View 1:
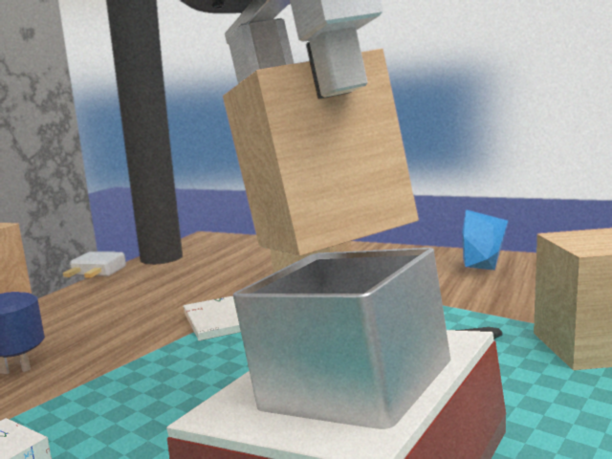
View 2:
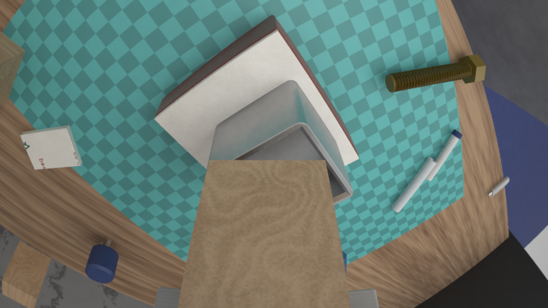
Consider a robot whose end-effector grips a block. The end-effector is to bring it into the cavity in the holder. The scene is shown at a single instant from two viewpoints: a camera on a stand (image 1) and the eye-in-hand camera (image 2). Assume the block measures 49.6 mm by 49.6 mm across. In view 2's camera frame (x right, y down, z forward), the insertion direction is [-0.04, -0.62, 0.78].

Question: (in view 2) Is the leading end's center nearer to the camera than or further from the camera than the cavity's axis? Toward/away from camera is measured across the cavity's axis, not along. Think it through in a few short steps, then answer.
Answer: View 2: leading end at [267, 198], cavity at [282, 187]
View 1: leading end at [334, 234], cavity at [335, 270]
Let g be the gap along the axis, d the offset away from view 2's camera, and s the offset to the right in view 2
s ≈ -7.7 mm
In view 2 it looks 4.5 mm out along the axis: 0.71 g + 0.7 d + 0.03 s = 4.5
In view 1 it looks 14.4 mm out along the axis: 0.97 g - 0.1 d - 0.21 s = 14.4
Solving: g = 12.6 mm, d = -6.0 mm
Answer: Nearer
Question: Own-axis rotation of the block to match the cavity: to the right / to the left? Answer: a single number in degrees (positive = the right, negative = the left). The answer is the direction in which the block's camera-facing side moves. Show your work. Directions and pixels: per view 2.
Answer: Across its leading end, its midline runs from [217, 197] to [319, 198]
Matched to the cavity, that would run from [228, 215] to [313, 178]
So it's rolled about 34° to the right
Answer: -34
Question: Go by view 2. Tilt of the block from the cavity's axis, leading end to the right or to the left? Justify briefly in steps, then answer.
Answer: Leading end at [267, 198]
50 mm back along its center line: [266, 296]
If it were straight, that would be at [271, 295]
The difference has a component of 5.4 px to the left
At about 2.67 px/mm, that's 5.4 / 2.67 = 2.0 mm
Its rear end leans asin(2.0 / 50) = 2° that way, so its leading end points to the right
Answer: Right
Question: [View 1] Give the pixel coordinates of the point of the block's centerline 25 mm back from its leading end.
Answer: [320, 174]
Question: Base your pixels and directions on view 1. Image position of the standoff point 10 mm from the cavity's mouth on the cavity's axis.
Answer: [330, 245]
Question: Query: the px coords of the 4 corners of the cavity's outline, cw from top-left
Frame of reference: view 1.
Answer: [243, 291], [316, 255], [422, 250], [361, 291]
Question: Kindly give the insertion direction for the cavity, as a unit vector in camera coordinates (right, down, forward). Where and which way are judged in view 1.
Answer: [0.19, 0.97, 0.16]
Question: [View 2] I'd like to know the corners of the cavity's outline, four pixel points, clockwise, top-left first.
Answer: [213, 179], [300, 130], [346, 194], [269, 228]
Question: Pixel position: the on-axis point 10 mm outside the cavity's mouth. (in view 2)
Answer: [283, 201]
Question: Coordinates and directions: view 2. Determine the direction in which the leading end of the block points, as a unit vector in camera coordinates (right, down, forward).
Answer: [0.00, -0.64, 0.77]
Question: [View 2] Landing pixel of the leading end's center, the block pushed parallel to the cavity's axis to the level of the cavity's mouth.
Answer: [267, 180]
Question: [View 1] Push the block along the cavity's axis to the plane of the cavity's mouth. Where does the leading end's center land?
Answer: [339, 264]
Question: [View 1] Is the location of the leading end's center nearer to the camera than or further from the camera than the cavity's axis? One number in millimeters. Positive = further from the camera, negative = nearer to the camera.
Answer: 9.6
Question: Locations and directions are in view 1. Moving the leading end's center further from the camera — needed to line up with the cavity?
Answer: No
